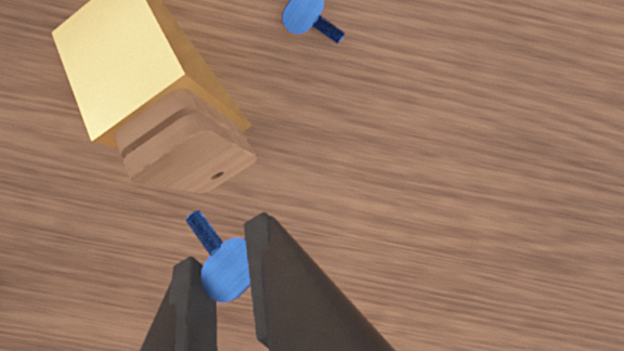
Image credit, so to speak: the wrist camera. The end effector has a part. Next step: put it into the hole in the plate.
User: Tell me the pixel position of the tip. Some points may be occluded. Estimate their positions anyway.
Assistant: [193, 216]
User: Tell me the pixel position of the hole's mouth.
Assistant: [217, 175]
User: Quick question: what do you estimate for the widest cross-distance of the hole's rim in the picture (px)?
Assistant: 15 px
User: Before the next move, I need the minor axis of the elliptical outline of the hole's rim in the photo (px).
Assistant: 4 px
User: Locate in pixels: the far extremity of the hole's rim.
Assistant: [217, 177]
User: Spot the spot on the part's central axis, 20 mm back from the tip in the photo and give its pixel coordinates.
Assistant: [237, 277]
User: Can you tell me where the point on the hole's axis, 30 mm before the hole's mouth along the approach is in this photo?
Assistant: [256, 253]
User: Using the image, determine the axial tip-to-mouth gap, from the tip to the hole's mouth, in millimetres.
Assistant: 15.9 mm
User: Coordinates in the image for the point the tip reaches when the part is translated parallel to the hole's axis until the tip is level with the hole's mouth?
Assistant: [170, 166]
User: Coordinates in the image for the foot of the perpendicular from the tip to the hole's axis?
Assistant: [237, 214]
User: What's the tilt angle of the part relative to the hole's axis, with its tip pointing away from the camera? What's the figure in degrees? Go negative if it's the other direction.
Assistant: +11
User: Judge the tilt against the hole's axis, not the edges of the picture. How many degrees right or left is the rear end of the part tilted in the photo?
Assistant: 11° right.
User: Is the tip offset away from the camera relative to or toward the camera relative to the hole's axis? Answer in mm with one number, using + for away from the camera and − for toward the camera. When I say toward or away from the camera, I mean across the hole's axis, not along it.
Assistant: -28.6
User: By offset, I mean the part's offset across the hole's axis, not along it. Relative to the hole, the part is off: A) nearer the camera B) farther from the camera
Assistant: A
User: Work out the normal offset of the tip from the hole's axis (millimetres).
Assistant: 31.1 mm
